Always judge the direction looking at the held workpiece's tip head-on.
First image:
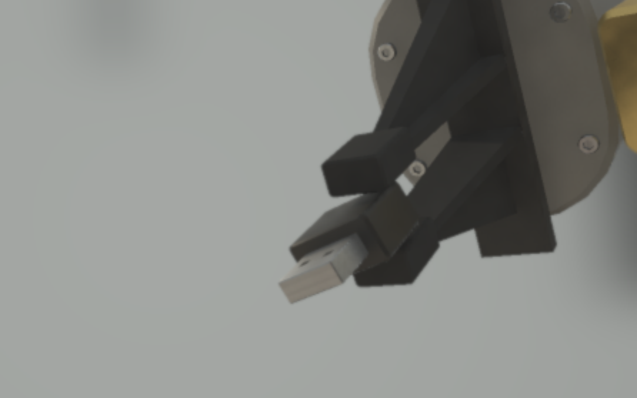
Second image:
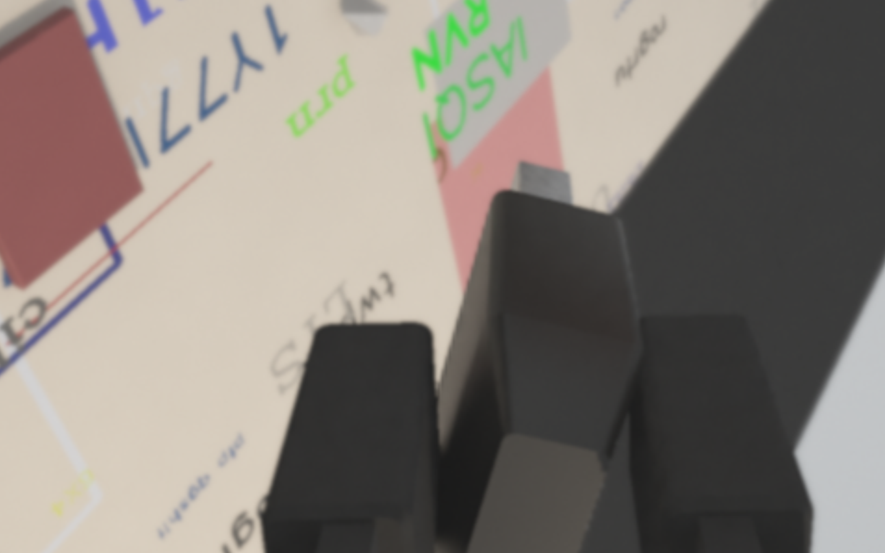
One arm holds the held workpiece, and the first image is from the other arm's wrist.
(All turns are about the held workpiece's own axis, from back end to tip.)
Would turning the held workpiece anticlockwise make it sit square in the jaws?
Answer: no
